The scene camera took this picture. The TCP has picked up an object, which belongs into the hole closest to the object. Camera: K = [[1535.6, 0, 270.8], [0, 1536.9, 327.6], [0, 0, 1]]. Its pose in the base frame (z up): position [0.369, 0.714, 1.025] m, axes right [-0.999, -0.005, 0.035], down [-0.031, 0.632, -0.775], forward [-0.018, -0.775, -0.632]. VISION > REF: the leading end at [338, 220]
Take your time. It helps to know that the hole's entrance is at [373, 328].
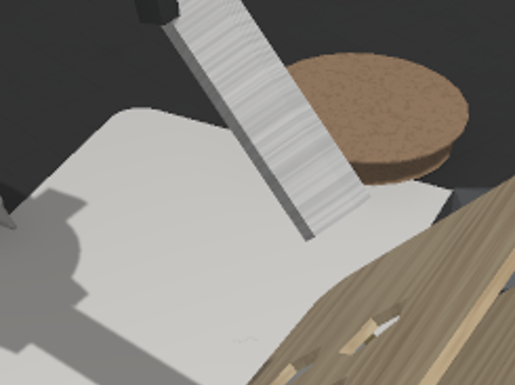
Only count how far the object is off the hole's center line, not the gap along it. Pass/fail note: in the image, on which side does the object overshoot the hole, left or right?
Right
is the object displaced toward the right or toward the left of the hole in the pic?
toward the right
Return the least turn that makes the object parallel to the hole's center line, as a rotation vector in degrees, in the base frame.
[-5, 3, 6]
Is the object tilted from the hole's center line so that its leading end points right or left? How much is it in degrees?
left, 6°
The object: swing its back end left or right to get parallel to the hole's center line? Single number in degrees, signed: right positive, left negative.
-6
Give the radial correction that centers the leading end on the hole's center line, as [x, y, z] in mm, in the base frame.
[9.1, 3.6, -7.2]
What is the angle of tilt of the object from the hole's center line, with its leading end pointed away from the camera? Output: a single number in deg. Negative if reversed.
-6
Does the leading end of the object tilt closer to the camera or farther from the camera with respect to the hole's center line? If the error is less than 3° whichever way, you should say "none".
closer
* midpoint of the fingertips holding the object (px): [190, 1]
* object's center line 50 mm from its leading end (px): [242, 77]
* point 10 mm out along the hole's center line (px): [352, 302]
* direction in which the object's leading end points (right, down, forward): [0.56, 0.83, 0.06]
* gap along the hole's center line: 31.7 mm
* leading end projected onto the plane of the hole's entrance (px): [405, 302]
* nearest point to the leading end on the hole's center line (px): [305, 246]
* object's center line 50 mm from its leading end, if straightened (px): [228, 87]
